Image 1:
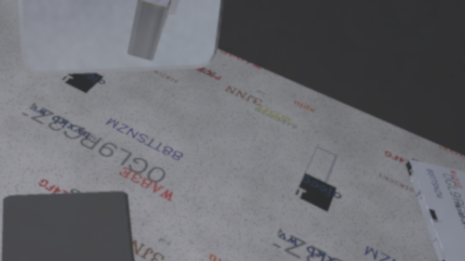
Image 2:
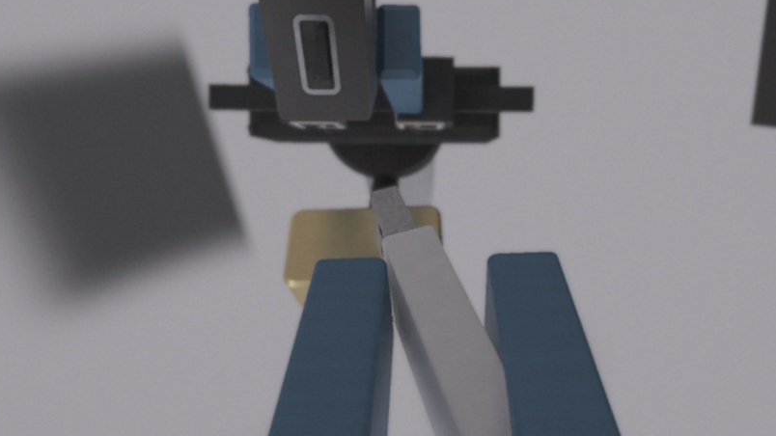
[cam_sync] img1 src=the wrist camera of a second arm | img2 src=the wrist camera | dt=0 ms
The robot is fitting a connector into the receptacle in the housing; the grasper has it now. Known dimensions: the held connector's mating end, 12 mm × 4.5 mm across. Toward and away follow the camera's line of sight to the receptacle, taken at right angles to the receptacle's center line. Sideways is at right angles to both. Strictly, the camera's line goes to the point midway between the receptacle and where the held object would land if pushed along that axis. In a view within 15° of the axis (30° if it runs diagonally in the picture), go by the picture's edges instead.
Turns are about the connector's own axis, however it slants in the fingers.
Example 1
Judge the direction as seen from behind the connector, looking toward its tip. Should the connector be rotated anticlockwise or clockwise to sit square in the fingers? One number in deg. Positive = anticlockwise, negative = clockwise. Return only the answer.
+2
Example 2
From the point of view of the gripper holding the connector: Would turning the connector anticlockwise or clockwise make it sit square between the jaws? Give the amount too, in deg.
anticlockwise, 2°
